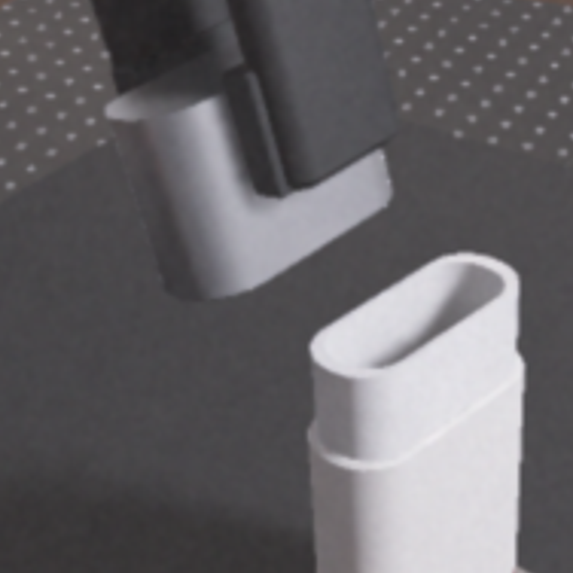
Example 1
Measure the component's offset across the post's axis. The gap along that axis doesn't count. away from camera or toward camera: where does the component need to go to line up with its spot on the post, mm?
toward camera, 18 mm
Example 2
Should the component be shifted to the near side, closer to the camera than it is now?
Yes
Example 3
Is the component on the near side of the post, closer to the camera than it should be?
No
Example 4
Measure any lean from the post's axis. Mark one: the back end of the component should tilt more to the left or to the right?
right
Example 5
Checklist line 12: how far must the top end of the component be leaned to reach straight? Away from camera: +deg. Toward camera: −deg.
-9°
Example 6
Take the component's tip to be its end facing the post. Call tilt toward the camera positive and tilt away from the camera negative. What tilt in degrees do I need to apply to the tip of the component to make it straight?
-9°
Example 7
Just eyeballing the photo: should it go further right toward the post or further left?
It should go further right.
